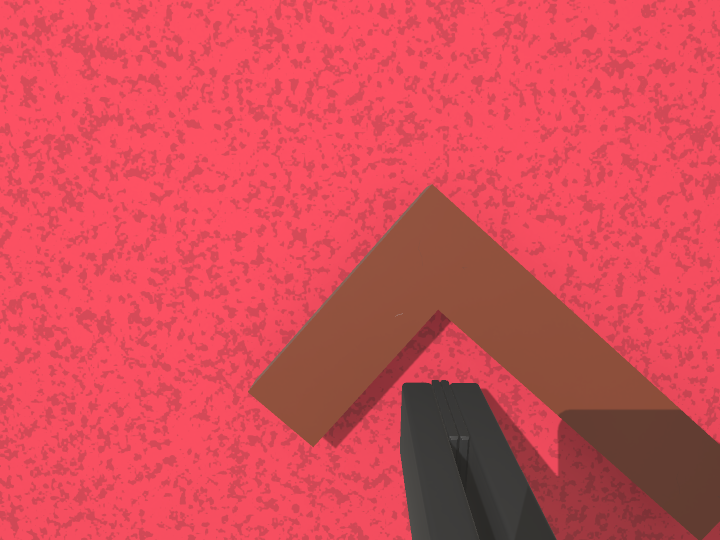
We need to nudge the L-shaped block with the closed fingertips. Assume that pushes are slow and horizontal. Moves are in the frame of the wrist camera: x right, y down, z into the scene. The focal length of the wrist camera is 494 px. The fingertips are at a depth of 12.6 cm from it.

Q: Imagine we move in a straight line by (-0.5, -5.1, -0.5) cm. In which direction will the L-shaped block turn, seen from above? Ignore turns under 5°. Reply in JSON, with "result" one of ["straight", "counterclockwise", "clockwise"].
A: {"result": "clockwise"}
